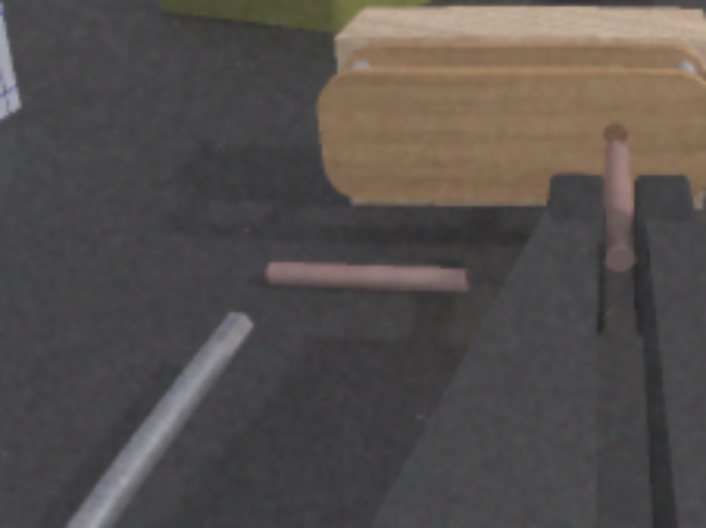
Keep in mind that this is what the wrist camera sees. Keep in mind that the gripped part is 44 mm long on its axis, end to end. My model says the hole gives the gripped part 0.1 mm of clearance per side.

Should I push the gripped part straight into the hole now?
Yes. It's lined up and straight, so slide it straight in.
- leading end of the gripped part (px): (616, 151)
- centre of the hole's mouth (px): (615, 134)
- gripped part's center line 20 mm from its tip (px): (617, 194)
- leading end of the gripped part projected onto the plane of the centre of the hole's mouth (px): (615, 135)
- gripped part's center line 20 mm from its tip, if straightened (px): (617, 195)
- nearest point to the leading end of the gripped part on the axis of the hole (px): (616, 151)
